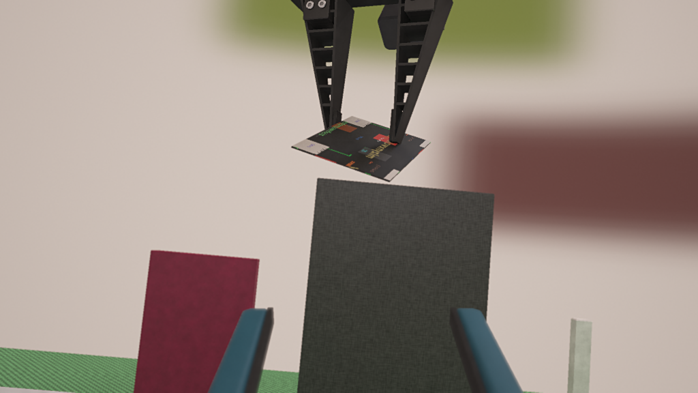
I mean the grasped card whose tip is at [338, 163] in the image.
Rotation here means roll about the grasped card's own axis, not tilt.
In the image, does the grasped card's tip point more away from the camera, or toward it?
Toward

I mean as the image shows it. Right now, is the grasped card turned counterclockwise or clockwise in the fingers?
Clockwise

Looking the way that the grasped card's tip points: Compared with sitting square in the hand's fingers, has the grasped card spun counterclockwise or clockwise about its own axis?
Counterclockwise

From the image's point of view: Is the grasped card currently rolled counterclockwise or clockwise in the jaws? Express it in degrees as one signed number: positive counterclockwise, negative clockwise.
-18
